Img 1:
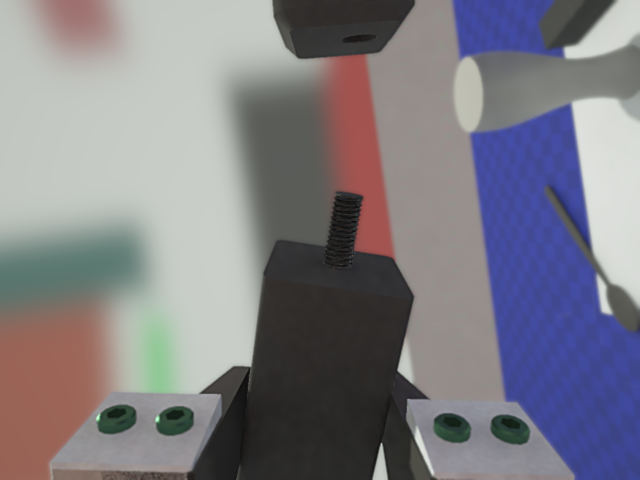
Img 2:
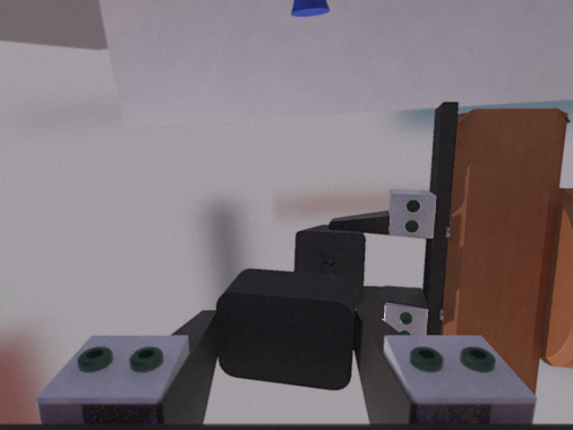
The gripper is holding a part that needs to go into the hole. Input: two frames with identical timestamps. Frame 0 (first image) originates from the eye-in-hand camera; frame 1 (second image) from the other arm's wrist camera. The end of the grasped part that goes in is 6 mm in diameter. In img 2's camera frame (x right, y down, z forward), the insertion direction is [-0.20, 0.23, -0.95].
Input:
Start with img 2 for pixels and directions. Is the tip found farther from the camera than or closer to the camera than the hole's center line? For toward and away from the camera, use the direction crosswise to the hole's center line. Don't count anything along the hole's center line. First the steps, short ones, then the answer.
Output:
Img 2: tip at [326, 273], hole at [304, 297]
Img 1: tip at [349, 193], hole at [359, 39]
Let g be the gap along the axis, d the offset away from img 2's camera, and s the offset to the right in img 2
s ≈ 4.2 mm
In img 2 it looks 10.3 mm out along the axis: 0.45 g - 0.89 d + 0.04 s = 10.3
In img 1 it looks 26.7 mm out along the axis: 0.98 g + 0.03 d - 0.19 s = 26.7
Solving: g = 28.0 mm, d = 2.8 mm
Answer: farther
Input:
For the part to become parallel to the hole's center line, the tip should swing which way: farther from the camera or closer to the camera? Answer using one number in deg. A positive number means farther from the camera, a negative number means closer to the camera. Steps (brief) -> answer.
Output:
Tip at [326, 273]
50 mm back along its center line: [333, 257]
If it were straight, that would be at [337, 232]
The difference has a component of 23.2 px farther from the camera
At about 2.04 px/mm, that's 23.2 / 2.04 = 11.4 mm
Its tail end leans asin(11.4 / 50) = 13° that way, so its tip points closer to the camera
Answer: 13
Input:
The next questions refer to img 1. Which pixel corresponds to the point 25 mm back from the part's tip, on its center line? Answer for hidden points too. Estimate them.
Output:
[328, 314]
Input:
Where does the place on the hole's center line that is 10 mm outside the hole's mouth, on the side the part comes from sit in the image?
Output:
[362, 95]
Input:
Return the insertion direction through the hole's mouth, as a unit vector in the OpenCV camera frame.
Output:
[-0.08, -0.97, -0.22]
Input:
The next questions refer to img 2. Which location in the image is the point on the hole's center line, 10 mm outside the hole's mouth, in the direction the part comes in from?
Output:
[309, 282]
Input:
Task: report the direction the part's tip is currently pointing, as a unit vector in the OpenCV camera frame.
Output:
[-0.17, 0.00, -0.99]
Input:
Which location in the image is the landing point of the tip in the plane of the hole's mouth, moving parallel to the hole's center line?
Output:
[315, 310]
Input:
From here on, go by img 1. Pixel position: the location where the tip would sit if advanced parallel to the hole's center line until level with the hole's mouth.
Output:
[339, 36]
